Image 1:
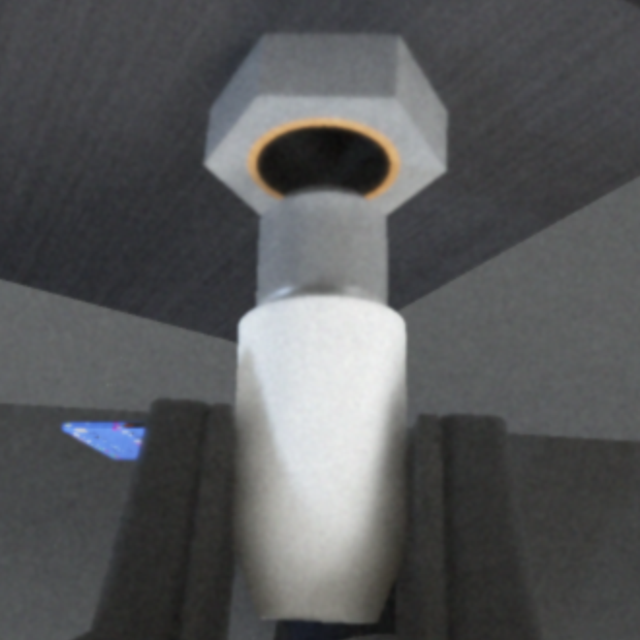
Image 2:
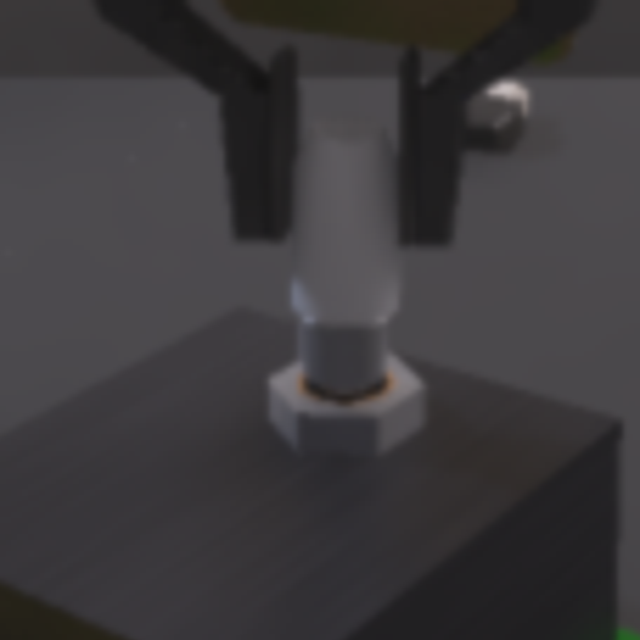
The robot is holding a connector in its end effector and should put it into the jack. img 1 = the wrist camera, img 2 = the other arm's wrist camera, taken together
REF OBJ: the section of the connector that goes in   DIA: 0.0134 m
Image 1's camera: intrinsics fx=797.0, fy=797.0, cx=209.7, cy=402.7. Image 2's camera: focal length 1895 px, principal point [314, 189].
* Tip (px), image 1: [322, 208]
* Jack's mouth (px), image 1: [322, 167]
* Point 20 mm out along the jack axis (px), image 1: [310, 344]
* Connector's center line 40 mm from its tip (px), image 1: [317, 588]
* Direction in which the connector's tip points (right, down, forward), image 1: [0.05, -0.96, 0.28]
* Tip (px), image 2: [343, 379]
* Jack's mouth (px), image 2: [345, 382]
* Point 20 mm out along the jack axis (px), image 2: [342, 268]
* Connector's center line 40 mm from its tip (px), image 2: [348, 145]
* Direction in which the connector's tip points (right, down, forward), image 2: [-0.01, 0.92, 0.40]
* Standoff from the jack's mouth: 2.5 mm
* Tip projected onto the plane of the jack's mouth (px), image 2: [344, 393]
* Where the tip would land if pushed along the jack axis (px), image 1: [323, 188]
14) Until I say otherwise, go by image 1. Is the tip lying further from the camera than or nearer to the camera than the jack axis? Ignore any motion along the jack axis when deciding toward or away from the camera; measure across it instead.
Further
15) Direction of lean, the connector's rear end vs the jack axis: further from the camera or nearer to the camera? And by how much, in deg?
Further, 2°
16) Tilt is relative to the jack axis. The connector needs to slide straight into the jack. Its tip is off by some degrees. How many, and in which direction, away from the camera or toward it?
2 degrees, toward the camera.
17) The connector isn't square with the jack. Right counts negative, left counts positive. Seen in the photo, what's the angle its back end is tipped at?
-3°
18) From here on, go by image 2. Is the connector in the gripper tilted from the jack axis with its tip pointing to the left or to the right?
Left
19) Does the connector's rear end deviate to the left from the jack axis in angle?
No
